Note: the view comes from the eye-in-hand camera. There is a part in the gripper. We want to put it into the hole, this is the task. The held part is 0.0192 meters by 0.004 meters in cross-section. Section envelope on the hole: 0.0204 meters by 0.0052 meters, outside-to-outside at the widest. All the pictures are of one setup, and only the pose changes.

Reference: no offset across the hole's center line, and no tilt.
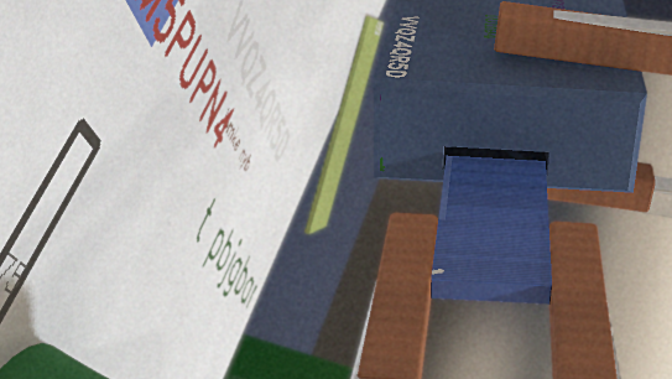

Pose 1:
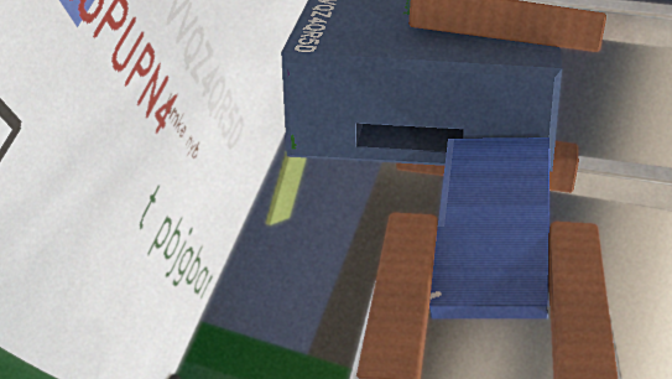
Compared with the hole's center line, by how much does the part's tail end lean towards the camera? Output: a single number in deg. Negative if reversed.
-16
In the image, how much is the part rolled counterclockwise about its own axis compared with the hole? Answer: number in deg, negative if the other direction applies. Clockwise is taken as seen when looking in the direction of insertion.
7
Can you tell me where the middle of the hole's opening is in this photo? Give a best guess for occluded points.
(409,138)
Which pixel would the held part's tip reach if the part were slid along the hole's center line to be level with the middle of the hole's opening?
(499,140)
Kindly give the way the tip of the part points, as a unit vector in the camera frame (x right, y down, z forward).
[0.04, -0.67, 0.74]

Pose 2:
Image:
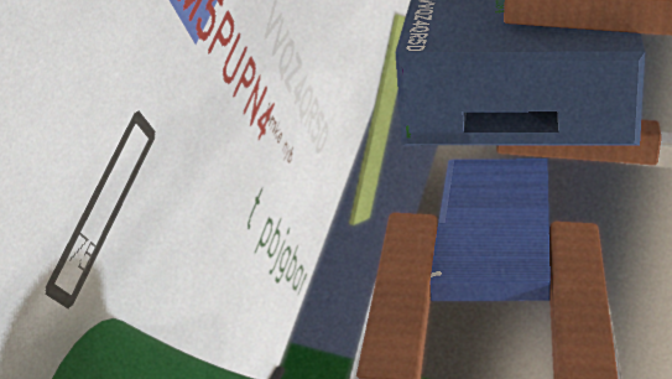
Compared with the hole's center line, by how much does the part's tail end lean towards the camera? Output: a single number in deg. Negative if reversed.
0
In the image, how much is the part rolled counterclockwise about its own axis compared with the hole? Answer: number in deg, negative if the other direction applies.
1
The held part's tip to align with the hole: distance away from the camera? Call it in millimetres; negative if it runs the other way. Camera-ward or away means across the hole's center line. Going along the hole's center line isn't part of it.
1.8
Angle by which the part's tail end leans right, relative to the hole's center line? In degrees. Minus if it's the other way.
-1
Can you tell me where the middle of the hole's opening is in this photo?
(511,122)
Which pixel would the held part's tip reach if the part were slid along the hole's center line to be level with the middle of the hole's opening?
(500,115)
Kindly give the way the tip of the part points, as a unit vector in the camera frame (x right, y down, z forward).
[0.03, -0.43, 0.90]

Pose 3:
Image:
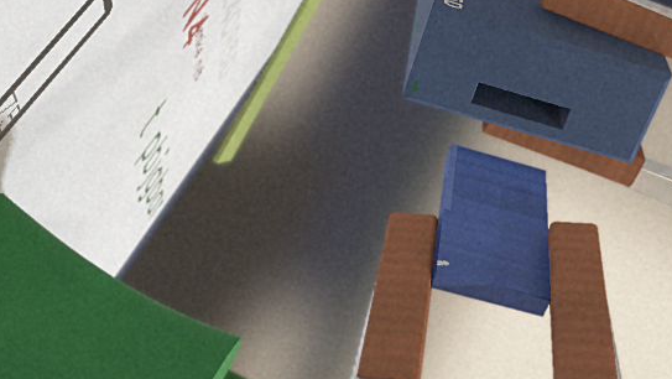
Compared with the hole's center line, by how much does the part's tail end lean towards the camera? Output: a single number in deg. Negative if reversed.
-2
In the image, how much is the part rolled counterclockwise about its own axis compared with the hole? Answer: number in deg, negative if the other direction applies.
1
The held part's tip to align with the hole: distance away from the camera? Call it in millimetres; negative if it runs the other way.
-2.9
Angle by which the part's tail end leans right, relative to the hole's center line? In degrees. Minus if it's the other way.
-2
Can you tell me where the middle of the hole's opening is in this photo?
(520,106)
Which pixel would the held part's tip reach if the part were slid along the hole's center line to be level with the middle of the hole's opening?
(494,120)
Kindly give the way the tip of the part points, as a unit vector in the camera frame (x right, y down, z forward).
[0.01, -0.46, 0.89]

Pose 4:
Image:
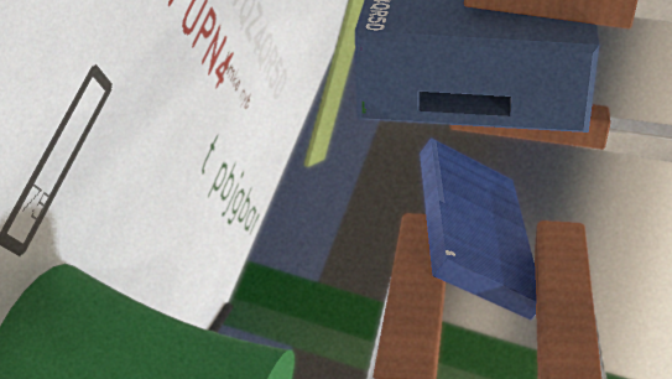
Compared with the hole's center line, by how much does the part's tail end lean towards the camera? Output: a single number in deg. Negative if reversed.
5
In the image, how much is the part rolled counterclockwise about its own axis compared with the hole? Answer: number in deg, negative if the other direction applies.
-32
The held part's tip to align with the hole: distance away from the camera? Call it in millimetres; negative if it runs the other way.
3.1
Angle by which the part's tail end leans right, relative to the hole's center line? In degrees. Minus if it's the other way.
8
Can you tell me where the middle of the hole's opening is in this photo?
(464,104)
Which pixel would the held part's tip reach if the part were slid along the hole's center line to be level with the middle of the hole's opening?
(472,93)
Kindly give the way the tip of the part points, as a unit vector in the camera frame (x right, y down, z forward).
[-0.14, -0.44, 0.89]

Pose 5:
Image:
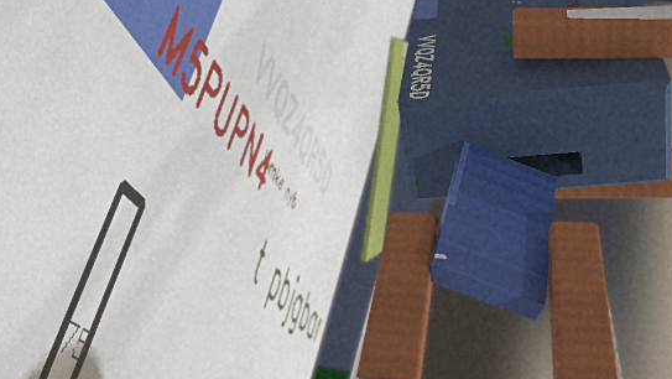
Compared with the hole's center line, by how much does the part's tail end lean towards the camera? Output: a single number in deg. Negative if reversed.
0
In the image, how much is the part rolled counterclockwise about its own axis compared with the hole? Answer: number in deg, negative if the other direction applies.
-26
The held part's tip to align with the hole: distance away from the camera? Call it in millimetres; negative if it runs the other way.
1.4
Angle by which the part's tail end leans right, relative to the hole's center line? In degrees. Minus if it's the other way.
-6
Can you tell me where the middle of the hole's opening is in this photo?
(530,167)
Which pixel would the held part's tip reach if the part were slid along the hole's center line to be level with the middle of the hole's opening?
(506,162)
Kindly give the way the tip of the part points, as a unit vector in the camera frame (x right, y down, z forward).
[0.09, -0.44, 0.89]

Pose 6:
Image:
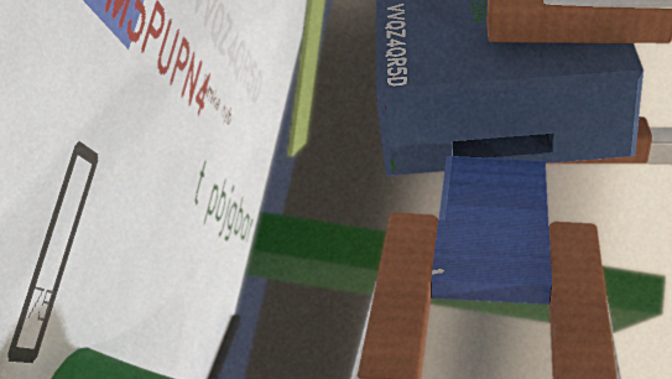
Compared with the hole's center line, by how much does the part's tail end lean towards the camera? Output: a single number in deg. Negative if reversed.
11
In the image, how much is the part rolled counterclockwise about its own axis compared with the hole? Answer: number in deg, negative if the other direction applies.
-4
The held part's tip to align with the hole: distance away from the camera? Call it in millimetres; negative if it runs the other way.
2.4
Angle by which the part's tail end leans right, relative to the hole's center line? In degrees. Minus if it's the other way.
-6
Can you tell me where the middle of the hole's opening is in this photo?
(503,147)
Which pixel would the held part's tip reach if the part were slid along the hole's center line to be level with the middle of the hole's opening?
(491,140)
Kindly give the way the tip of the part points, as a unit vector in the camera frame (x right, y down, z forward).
[0.01, -0.44, 0.90]
